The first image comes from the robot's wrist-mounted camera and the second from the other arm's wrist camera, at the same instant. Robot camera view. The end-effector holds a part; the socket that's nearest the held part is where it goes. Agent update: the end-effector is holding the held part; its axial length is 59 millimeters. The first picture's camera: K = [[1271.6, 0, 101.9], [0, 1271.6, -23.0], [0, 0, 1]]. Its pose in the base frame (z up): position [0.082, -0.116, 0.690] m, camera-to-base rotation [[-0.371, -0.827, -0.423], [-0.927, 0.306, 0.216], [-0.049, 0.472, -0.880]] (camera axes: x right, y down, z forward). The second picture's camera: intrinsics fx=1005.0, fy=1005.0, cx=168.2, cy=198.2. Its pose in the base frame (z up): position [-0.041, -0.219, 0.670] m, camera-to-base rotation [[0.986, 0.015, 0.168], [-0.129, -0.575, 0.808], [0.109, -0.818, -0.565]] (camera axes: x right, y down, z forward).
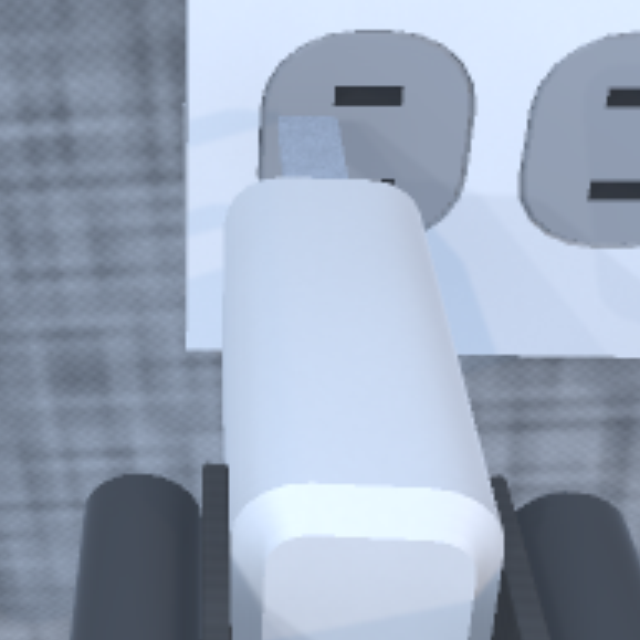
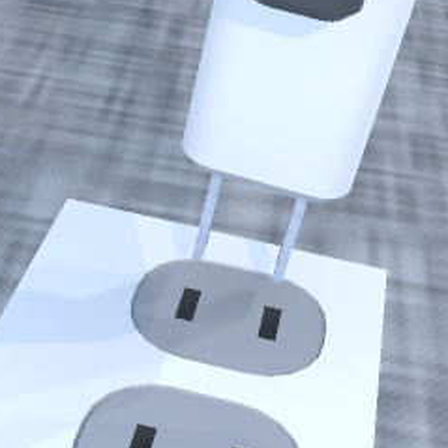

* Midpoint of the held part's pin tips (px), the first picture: [304, 170]
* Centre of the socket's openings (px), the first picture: [364, 143]
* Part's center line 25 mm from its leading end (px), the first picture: [322, 318]
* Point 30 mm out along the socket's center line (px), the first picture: [407, 333]
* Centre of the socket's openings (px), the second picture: [228, 313]
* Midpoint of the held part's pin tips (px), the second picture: [239, 261]
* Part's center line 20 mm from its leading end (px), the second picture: [269, 152]
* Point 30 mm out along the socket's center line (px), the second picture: [260, 146]
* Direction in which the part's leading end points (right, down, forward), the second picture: [-0.18, 0.81, 0.55]
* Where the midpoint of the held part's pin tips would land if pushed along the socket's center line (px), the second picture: [234, 284]
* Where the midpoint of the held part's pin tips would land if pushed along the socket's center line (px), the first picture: [300, 145]

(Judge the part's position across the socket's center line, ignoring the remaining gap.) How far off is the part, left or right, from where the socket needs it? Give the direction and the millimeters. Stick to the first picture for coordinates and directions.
7.1 mm left

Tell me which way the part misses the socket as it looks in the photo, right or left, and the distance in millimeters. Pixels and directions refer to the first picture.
Left, 7.1 millimeters

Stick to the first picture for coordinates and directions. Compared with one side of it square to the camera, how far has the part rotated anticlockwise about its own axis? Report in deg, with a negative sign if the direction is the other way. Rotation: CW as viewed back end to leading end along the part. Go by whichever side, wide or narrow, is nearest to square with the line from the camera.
-8.5

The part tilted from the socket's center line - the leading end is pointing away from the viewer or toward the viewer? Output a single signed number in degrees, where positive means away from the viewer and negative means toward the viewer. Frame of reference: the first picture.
4.1

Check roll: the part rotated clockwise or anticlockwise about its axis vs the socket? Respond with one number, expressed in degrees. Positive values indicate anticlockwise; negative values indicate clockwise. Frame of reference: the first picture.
0.0
